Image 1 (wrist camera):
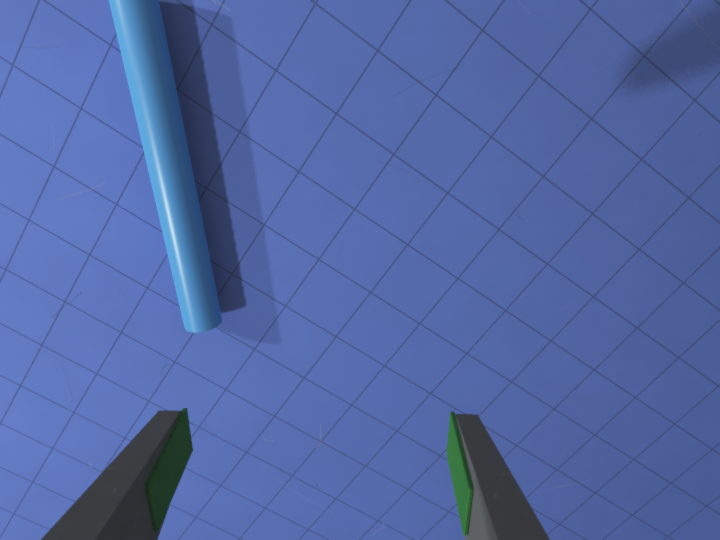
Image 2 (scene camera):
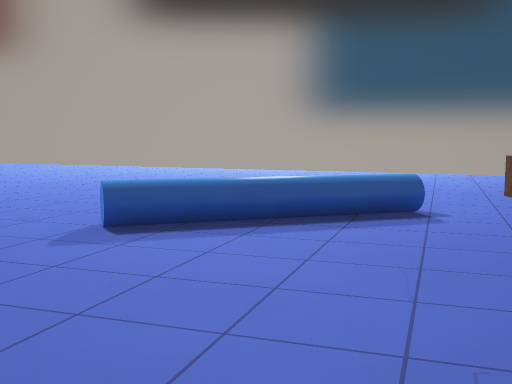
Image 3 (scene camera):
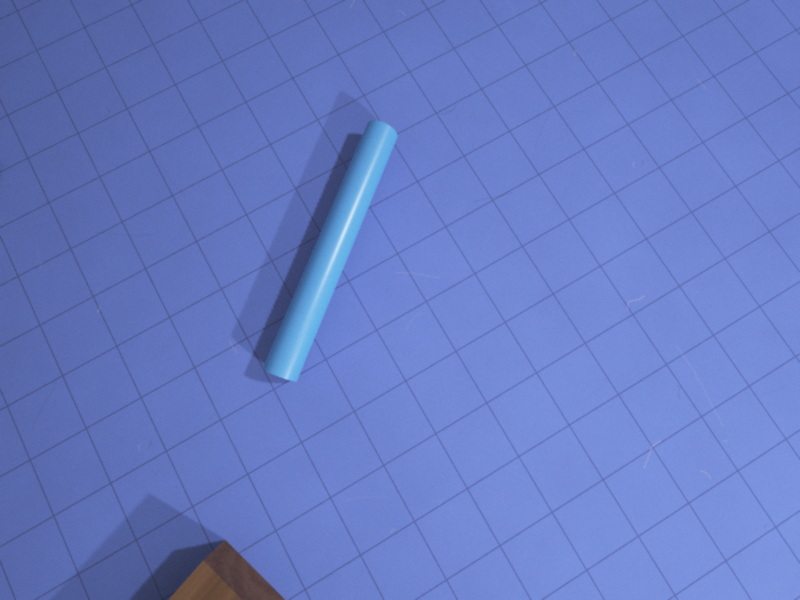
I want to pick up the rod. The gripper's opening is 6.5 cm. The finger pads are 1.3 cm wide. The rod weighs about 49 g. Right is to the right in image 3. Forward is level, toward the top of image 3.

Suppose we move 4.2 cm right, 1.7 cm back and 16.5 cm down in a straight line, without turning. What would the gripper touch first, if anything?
The rod
